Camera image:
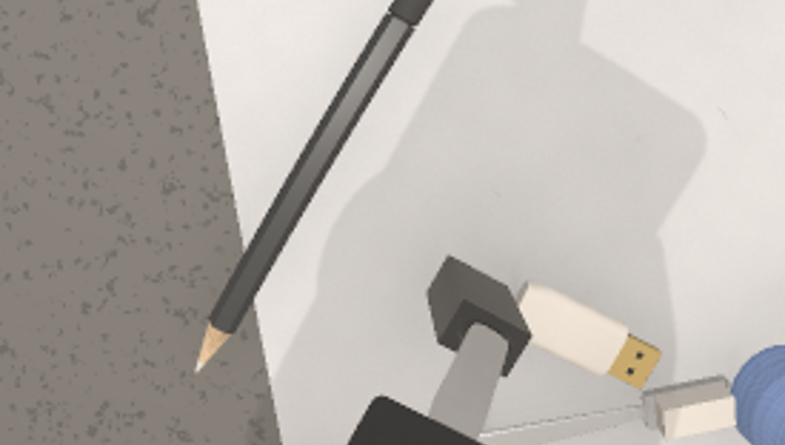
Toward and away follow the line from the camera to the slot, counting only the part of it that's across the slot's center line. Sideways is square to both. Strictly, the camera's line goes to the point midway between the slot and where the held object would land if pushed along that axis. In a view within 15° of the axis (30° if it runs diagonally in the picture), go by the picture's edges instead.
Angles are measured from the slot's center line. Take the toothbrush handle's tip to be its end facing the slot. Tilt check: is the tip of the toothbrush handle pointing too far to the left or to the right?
right
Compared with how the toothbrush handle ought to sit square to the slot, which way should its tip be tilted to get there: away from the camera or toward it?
Toward it
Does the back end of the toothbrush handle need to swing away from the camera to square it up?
Yes
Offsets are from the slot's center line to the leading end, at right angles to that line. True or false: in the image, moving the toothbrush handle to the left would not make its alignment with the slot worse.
True
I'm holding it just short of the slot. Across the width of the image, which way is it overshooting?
To the right.
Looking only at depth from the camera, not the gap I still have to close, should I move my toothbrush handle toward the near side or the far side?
Toward the far side.
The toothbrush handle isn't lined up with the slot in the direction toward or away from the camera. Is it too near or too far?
Too near
